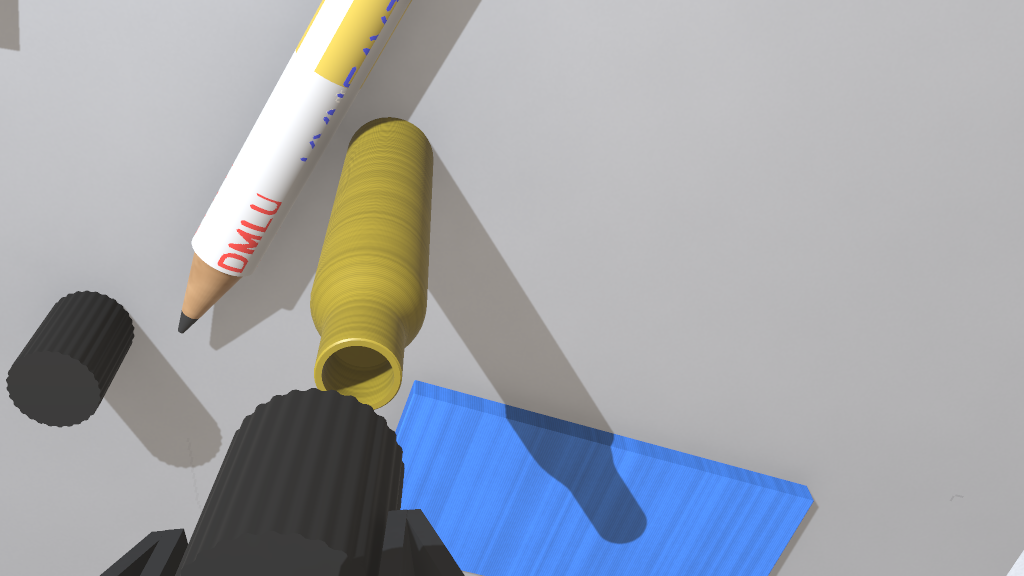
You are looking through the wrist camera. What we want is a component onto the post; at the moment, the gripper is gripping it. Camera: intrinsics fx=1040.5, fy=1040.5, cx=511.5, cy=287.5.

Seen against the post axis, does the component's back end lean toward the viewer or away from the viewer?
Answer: Toward
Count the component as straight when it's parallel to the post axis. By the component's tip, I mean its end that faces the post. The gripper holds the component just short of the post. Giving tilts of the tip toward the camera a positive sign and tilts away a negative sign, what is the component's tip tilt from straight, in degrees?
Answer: -6°
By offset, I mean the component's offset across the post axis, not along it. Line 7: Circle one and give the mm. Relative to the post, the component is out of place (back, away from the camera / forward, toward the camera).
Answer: Forward, toward the camera, 8.7 mm
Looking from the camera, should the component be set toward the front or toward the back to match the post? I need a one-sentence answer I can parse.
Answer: It should be set toward the back.
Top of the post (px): [358, 376]
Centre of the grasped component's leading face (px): [317, 466]
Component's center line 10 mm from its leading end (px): [302, 522]
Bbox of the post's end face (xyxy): [313, 339, 402, 413]
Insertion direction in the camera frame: [-0.05, -0.47, 0.88]
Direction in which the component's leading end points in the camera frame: [-0.04, -0.36, 0.93]
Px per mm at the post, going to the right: 7.7
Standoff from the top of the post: 30.8 mm
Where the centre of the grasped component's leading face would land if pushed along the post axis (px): [345, 316]
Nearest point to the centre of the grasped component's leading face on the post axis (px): [334, 535]
